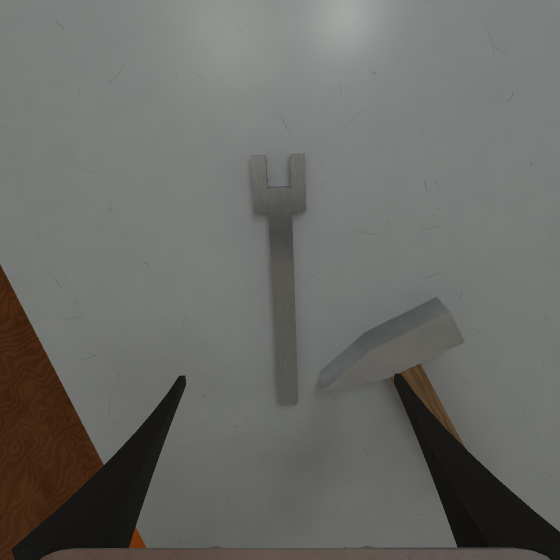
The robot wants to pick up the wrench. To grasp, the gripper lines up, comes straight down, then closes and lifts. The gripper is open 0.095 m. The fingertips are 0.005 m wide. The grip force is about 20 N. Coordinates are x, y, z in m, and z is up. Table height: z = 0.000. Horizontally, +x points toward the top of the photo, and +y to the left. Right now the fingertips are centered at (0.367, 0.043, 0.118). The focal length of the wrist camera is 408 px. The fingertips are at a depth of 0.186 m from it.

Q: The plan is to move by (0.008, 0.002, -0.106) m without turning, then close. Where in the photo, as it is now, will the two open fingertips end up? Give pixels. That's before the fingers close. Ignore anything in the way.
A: (217, 284) and (354, 282)

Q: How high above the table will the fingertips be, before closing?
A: 0.013 m

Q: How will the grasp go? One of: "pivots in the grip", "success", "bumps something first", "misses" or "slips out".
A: misses

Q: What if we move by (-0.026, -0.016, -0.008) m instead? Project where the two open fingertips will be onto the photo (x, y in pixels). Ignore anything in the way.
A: (225, 416) and (417, 415)

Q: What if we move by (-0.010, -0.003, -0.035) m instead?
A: (207, 359) and (382, 358)

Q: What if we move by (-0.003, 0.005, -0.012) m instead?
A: (181, 371) and (377, 369)

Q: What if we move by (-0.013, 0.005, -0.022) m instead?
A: (187, 376) and (370, 374)

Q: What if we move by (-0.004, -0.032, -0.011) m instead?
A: (257, 375) and (454, 373)

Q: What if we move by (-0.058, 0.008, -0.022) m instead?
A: (188, 447) and (360, 446)

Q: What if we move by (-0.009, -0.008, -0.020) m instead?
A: (212, 373) and (399, 371)
